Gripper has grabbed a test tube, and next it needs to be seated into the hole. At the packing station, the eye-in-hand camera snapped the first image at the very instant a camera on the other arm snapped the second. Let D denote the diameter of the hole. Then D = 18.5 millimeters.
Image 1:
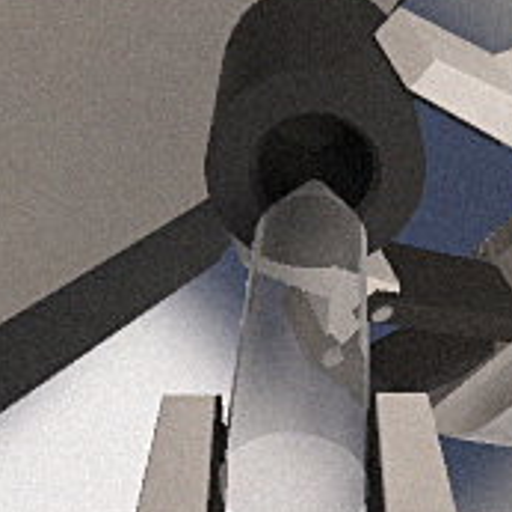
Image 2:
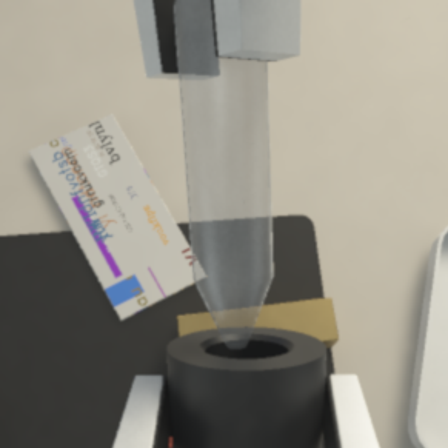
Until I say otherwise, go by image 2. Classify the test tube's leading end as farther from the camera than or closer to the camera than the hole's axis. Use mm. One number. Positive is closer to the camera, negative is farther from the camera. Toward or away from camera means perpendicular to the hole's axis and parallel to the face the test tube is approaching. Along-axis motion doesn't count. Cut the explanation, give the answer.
2
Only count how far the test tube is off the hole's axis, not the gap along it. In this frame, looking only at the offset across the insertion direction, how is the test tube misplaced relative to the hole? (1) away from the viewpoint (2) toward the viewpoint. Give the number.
2
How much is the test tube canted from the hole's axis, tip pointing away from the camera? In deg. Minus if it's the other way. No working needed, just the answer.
-1
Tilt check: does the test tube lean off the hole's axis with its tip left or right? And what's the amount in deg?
2° right
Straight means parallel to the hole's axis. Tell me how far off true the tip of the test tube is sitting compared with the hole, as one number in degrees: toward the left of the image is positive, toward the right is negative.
-2°
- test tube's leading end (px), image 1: (314, 191)
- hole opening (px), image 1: (315, 174)
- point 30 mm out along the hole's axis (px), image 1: (315, 284)
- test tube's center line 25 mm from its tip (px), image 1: (307, 284)
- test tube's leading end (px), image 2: (236, 346)
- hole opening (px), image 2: (247, 345)
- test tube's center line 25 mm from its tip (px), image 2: (230, 226)
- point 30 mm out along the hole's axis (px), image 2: (246, 201)
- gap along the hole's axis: 0 mm
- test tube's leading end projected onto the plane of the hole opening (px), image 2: (236, 347)
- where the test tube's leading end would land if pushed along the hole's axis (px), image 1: (314, 191)
